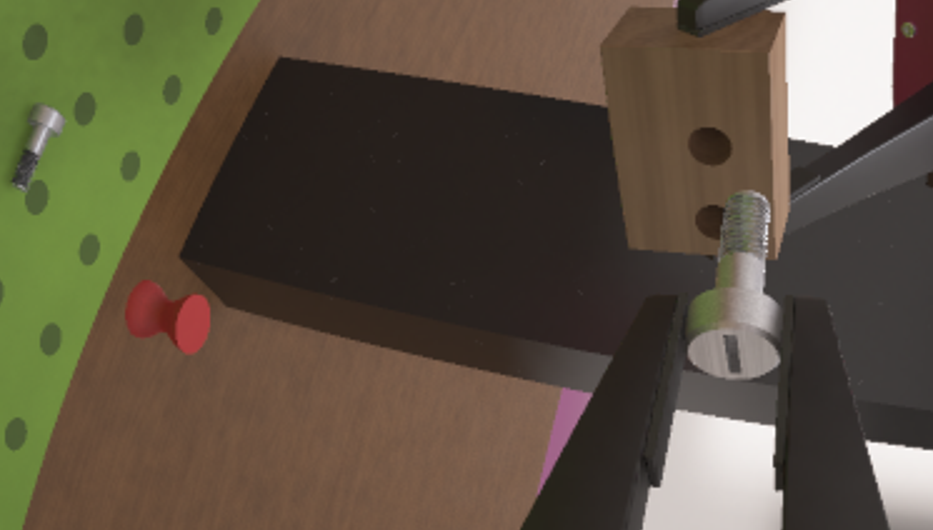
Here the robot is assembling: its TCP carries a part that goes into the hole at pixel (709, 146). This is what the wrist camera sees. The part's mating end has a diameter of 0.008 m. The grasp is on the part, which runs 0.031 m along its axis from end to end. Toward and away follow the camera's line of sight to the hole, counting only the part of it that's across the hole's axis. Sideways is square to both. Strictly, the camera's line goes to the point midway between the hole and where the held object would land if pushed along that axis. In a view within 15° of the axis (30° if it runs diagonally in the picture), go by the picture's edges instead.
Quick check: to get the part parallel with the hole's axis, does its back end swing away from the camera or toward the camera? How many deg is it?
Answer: toward, 8 degrees
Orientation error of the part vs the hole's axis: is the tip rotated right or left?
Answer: left
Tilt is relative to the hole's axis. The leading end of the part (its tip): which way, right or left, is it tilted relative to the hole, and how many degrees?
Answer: Left, 9°
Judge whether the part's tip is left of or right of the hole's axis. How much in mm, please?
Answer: right, 10.1 mm
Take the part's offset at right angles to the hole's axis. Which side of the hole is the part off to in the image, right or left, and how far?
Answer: Right, 10.1 mm
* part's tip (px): (747, 205)
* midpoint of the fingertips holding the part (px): (737, 308)
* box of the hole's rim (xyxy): [687, 126, 732, 165]
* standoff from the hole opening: 15.0 mm
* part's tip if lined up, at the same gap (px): (691, 191)
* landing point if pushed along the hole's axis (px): (762, 159)
